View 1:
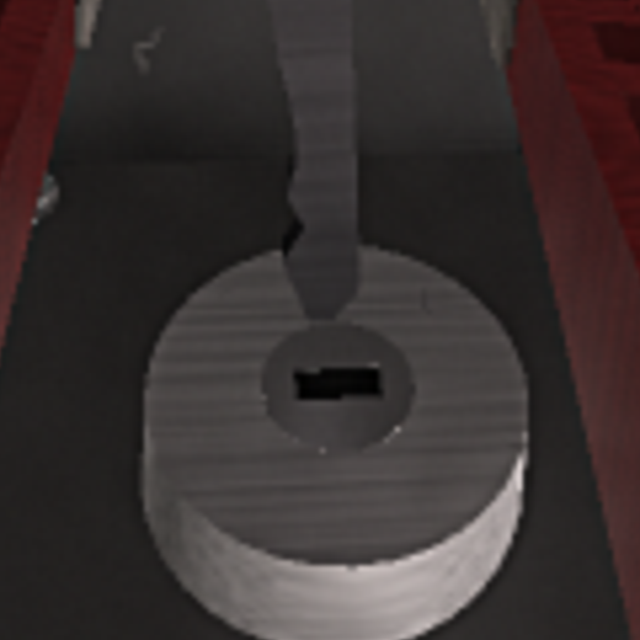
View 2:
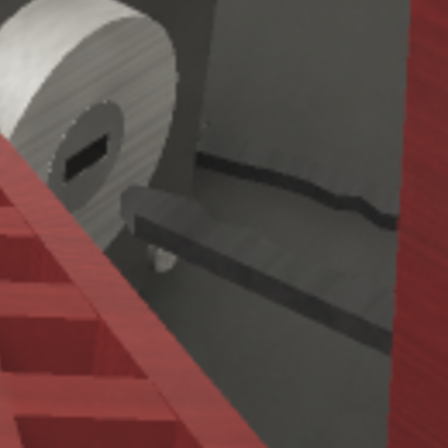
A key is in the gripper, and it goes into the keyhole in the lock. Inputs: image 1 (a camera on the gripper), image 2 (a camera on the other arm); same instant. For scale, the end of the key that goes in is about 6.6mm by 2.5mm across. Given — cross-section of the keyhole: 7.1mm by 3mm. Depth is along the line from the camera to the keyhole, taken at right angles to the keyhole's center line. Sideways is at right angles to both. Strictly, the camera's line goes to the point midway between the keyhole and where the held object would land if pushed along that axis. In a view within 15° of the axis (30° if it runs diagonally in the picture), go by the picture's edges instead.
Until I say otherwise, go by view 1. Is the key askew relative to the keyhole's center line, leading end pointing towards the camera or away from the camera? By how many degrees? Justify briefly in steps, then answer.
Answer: Leading end at [321, 308]
20 mm back along its center line: [312, 109]
If it were straight, that would be at [335, 95]
The difference has a component of 13.5 px towards the camera
At about 7.97 px/mm, that's 13.5 / 7.97 = 1.7 mm
Its rear end leans asin(1.7 / 20) = 5° that way, so its leading end points away from the camera
Answer: Away, 5°

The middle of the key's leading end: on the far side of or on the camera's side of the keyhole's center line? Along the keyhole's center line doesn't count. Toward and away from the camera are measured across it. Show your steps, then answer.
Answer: View 1: leading end at [321, 308], keyhole at [338, 383]
View 2: leading end at [125, 198], keyhole at [86, 157]
Let g be the gap along the axis, d the offset away from view 1's camera, and s the offset to the right in view 1
s ≈ -1.8 mm
In view 1 it looks 5.2 mm out along the axis: 0.71 g + 0.7 d + 0.01 s = 5.2
In view 2 it looks 1.5 mm across the axis (down is positive): 0.83 d + 0.56 s = 1.5
Solving: g = 4.4 mm, d = 3.0 mm
Answer: Far side

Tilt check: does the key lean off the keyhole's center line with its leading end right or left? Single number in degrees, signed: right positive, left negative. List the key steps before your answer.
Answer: Leading end at [321, 308]
20 mm back along its center line: [312, 109]
If it were straight, that would be at [335, 95]
The difference has a component of 21.4 px left
At about 12.62 px/mm, that's 21.4 / 12.62 = 1.7 mm
Its rear end leans asin(1.7 / 20) = 5° that way, so its leading end points right
Answer: 5

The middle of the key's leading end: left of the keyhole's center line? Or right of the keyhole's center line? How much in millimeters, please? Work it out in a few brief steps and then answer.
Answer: Leading end at [321, 308], keyhole at [338, 383]
Gap along the axis ≈ 4.3 mm
Pushed straight in, it lands at [318, 352]
Its miss has a component of 22.1 px left
Scale that way ≈ 12.1 px/mm
Offset = 22.1 / 12.1 = 1.8 mm
Answer: Left, 1.8 mm
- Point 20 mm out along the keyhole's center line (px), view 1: [353, 170]
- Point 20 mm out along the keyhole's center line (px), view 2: [254, 259]
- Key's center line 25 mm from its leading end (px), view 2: [360, 305]
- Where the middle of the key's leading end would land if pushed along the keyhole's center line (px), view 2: [91, 177]
